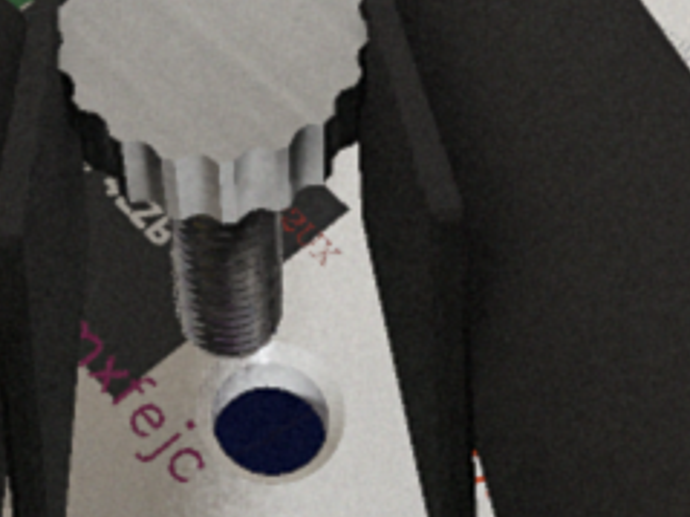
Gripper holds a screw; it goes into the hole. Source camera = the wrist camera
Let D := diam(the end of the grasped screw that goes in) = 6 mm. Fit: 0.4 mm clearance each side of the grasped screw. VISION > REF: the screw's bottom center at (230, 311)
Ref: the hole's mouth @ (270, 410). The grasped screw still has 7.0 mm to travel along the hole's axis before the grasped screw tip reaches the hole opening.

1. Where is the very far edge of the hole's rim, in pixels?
(271, 354)
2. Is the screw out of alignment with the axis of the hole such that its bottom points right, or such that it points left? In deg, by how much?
2° right
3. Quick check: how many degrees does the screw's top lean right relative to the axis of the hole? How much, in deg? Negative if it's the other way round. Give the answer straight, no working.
-2
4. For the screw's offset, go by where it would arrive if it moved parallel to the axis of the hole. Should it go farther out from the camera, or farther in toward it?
Farther in toward the camera, 2.2 mm.
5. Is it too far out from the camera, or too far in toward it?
Too far out from the camera, 2.2 mm.
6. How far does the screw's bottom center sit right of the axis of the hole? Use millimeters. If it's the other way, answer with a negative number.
-2.4
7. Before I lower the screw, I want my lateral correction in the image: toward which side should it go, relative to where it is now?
The right.
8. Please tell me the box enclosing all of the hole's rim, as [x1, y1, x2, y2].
[211, 354, 329, 469]
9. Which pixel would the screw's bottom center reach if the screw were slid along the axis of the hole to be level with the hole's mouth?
(229, 372)
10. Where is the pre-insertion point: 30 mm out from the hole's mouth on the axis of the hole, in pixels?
(283, 107)
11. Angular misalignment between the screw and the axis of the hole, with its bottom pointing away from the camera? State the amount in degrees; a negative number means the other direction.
1
